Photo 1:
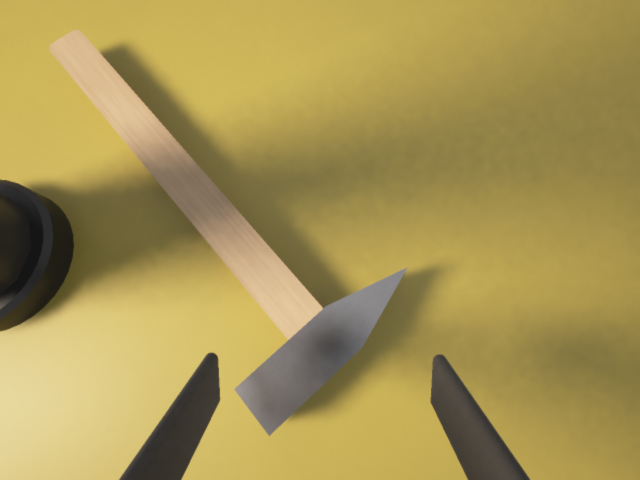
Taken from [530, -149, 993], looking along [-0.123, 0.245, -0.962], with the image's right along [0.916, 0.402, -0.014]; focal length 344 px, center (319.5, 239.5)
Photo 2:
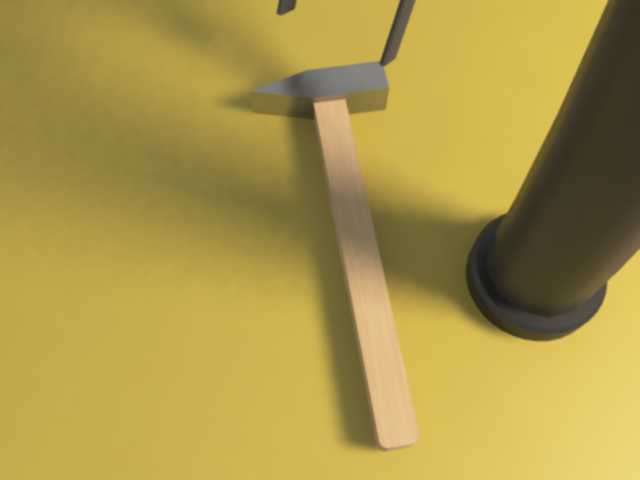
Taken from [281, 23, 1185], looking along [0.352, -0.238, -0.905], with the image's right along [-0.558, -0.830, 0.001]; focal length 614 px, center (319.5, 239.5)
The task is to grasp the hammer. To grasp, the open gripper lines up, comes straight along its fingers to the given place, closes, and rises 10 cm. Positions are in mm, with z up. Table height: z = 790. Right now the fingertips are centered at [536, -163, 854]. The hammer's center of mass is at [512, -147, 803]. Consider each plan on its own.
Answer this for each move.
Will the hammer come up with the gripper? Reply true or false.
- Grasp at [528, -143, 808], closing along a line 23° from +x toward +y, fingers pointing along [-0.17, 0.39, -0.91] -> false
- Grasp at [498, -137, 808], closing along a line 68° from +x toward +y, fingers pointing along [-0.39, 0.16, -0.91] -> true
